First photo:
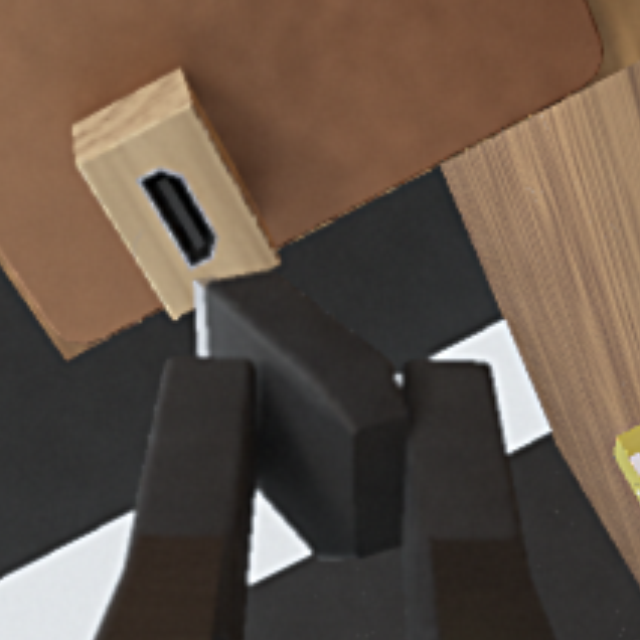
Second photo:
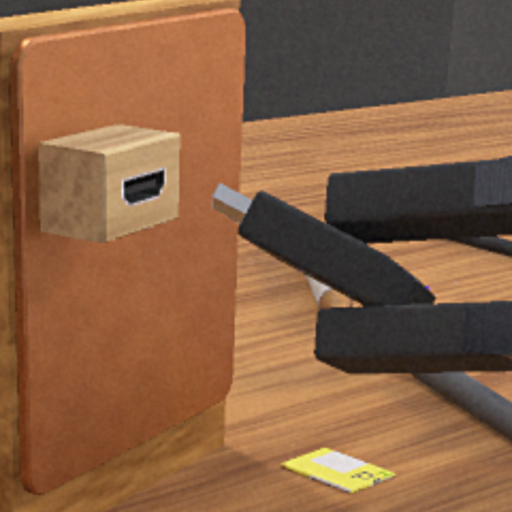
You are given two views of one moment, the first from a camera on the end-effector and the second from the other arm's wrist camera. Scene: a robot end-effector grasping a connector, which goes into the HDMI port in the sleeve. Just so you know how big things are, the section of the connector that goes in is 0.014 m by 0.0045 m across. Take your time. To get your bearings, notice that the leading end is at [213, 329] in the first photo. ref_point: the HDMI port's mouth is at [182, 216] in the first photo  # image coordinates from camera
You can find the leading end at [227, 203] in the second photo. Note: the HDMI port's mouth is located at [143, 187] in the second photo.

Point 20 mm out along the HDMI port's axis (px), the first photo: [198, 280]
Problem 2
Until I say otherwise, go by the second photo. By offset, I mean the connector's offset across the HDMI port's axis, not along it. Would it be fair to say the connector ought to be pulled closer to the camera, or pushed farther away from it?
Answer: pushed
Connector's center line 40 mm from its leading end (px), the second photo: [406, 298]
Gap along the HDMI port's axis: 22 mm
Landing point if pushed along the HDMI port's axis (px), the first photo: [194, 253]
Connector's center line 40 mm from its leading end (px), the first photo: [369, 476]
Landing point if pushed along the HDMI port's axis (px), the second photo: [127, 186]
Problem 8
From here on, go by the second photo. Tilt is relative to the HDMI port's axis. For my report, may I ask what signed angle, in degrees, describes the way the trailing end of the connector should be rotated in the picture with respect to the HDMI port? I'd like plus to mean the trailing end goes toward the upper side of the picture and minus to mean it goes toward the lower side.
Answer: +15.8°
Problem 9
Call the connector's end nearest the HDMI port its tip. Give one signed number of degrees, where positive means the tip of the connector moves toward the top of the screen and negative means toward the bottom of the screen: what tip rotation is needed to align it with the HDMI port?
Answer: -15.8
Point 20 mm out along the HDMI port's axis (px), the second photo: [231, 202]
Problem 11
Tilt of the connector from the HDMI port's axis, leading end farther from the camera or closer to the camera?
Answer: Closer
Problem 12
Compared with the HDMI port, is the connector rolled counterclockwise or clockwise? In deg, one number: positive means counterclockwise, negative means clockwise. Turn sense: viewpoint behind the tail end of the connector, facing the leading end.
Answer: -25.6
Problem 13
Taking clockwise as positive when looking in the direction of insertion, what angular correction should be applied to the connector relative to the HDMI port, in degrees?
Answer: -25.6°
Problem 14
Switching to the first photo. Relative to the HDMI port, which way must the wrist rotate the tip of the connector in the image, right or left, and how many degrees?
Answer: Right, 15.8 degrees
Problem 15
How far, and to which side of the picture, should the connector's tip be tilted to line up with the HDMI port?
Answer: 15.8° to the right
